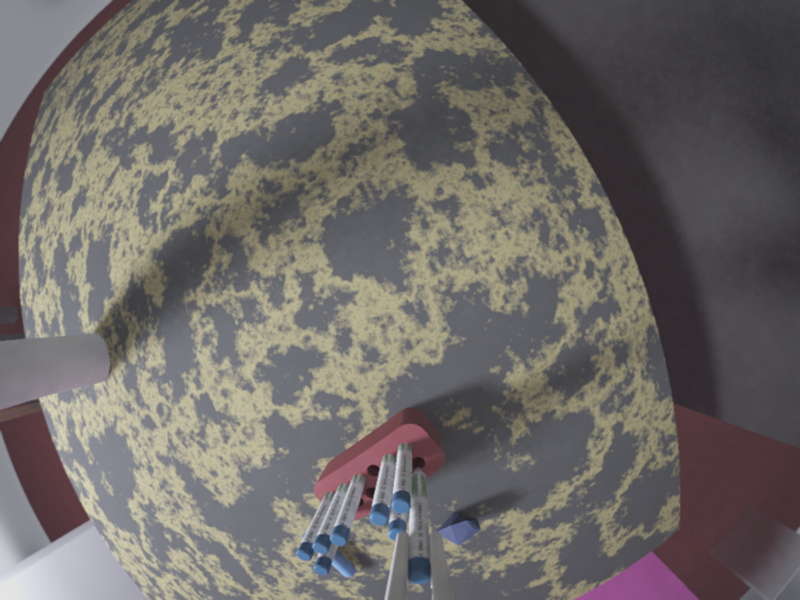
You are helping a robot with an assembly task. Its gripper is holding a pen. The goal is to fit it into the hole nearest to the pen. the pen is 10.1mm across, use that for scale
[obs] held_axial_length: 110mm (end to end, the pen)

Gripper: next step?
It's lined up and straight, so slide it straight in.
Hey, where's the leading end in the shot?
(418, 466)
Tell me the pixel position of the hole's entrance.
(418, 463)
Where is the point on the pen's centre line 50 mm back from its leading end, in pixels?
(418, 505)
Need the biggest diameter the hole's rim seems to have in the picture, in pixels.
15 px
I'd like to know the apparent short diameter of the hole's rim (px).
12 px
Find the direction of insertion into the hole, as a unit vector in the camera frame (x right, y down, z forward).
[0.04, 0.03, 1.00]
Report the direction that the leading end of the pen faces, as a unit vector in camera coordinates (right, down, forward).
[0.04, 0.03, 1.00]
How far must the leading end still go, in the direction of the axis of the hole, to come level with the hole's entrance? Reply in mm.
6.2 mm
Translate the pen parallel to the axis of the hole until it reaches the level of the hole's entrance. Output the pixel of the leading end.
(418, 463)
